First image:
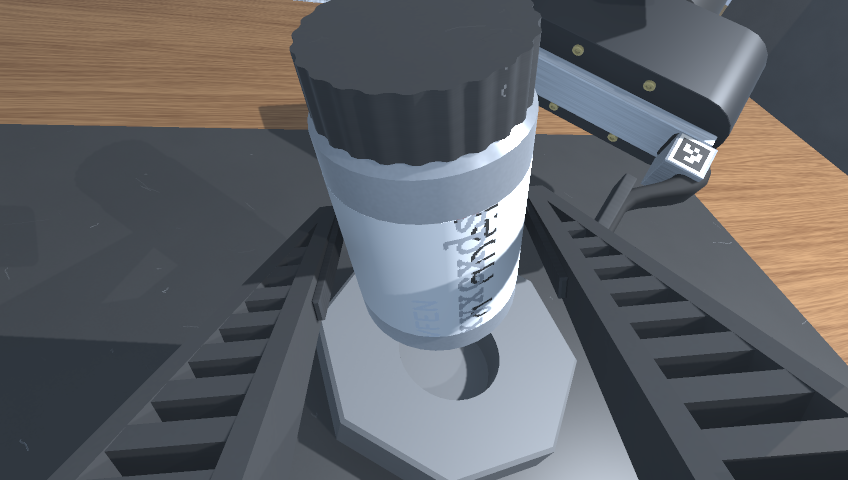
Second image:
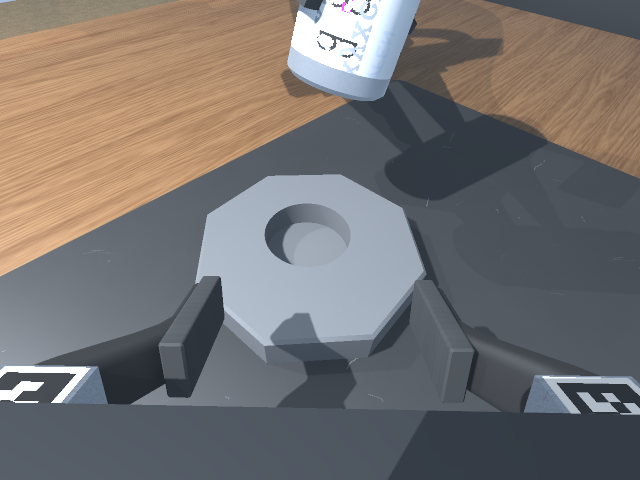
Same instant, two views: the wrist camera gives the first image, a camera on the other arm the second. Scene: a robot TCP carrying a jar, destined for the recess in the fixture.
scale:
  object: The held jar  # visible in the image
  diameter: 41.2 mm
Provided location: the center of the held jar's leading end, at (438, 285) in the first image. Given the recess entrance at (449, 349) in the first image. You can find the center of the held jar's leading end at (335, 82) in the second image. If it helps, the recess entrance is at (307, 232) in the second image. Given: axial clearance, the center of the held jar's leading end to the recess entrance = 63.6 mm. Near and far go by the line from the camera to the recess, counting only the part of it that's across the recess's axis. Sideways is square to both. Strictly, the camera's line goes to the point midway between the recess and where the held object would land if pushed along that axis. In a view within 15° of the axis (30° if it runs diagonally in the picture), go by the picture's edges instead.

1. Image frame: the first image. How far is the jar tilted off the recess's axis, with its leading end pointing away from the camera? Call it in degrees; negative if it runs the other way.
8.9
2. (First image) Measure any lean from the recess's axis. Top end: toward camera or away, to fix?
away
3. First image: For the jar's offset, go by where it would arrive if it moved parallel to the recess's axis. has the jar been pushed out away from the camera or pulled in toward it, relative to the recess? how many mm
pulled in toward the camera, 24.0 mm
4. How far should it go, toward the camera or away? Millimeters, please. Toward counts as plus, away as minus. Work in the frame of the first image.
-24.0 mm
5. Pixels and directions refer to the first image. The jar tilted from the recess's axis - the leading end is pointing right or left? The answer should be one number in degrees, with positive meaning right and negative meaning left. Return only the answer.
14.8
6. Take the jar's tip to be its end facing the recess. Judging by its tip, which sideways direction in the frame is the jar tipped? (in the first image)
Right
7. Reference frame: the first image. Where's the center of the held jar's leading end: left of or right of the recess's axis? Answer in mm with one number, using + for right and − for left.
-12.4
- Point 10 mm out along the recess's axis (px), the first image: (456, 337)
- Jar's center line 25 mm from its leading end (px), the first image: (432, 224)
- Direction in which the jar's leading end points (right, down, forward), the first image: [0.08, 0.64, 0.76]
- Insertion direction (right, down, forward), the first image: [-0.21, 0.66, 0.72]
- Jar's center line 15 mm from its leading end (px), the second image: (347, 42)
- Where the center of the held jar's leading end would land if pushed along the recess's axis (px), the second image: (326, 198)
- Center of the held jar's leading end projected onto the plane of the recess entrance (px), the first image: (397, 384)
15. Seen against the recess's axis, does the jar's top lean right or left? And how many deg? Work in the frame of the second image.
13.3° right
